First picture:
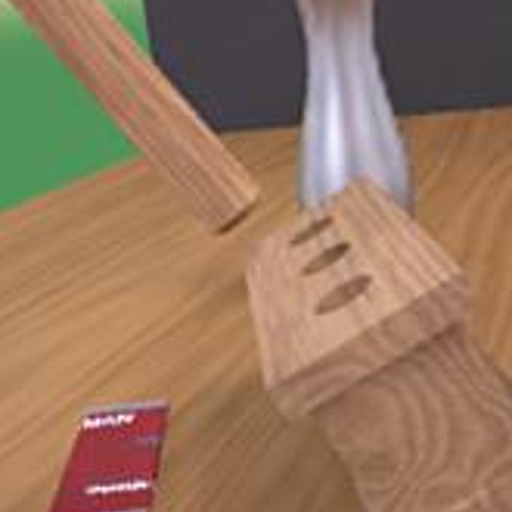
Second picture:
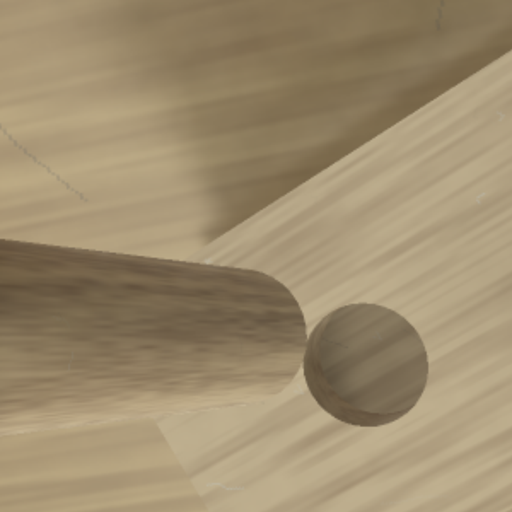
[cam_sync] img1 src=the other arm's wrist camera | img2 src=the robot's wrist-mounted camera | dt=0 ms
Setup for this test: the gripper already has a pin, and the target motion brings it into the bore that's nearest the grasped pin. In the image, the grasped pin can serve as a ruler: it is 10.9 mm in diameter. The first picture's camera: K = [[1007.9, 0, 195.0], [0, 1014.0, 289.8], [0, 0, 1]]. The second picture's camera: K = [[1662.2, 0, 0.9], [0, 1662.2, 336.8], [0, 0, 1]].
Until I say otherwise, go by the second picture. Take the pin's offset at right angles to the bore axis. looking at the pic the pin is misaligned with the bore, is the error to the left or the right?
to the left
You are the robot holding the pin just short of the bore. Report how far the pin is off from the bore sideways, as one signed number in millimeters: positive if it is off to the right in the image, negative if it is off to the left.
-5 mm
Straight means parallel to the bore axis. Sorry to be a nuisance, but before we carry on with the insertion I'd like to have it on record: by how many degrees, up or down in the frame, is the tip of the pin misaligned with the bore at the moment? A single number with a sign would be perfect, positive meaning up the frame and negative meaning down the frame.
-8.4°
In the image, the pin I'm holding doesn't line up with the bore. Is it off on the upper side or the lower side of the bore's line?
upper
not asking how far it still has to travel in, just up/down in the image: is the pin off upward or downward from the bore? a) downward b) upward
b
